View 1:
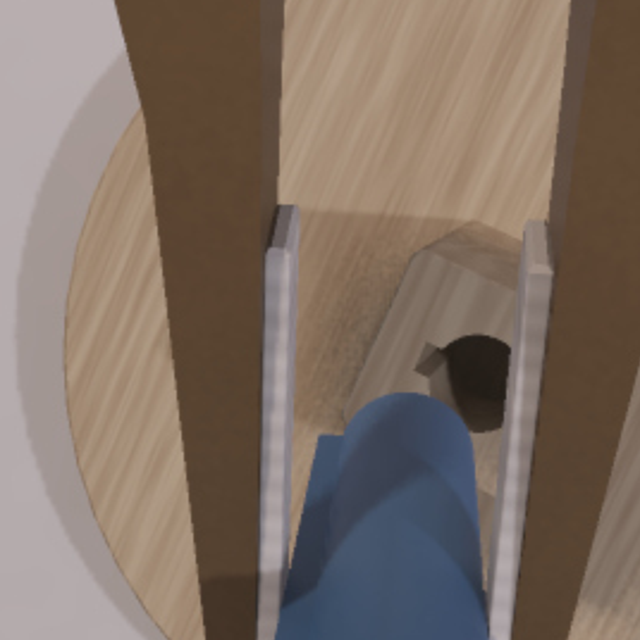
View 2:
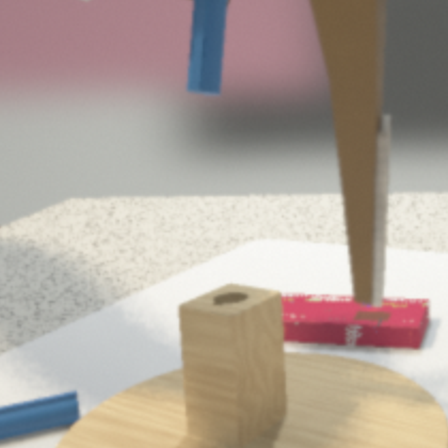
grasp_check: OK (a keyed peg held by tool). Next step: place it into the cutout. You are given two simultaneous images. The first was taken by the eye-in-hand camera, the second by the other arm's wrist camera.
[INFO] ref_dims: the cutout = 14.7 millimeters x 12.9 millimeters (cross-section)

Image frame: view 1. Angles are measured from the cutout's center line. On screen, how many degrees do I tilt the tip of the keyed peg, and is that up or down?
5°, down
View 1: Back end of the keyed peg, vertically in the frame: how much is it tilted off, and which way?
5°, down
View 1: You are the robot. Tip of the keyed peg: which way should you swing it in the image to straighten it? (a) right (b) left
a
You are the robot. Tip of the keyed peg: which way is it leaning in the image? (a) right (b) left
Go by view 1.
b
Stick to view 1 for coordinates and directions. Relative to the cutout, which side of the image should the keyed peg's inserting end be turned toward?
Right
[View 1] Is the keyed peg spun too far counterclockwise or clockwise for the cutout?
Counterclockwise
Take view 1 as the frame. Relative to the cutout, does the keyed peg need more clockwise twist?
Yes.
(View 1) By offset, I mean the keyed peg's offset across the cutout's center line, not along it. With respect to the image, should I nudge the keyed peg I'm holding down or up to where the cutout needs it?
down
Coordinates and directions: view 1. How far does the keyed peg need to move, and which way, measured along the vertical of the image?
6.3 mm toward the bottom
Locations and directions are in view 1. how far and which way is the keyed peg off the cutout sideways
3.4 mm right
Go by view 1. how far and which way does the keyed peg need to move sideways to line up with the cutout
3.4 mm left
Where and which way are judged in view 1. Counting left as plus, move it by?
3.4 mm
